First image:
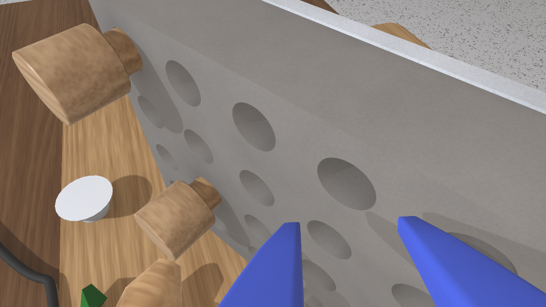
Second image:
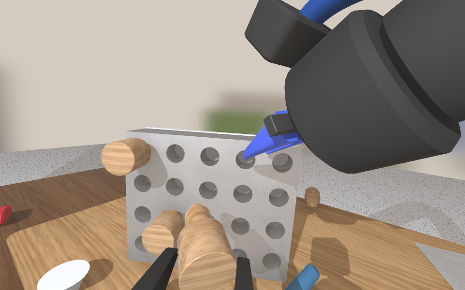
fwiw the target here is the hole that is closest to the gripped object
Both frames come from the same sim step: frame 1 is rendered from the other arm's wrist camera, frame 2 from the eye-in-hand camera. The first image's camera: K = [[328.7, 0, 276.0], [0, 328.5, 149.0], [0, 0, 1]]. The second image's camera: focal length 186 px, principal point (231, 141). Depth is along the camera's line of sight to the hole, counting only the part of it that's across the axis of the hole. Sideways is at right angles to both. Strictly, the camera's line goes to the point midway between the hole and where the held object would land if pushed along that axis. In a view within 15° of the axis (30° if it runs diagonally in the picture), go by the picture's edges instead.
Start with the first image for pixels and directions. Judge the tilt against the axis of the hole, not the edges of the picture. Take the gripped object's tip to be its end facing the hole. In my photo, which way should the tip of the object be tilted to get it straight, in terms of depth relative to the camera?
Toward the camera
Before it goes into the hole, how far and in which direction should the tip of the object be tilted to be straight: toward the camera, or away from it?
4.0° toward the camera
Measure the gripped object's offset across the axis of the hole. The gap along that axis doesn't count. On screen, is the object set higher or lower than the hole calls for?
higher
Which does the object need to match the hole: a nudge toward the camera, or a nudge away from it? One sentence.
It needs a nudge away from the camera.
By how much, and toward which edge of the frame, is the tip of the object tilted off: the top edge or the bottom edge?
24.2° toward the top edge
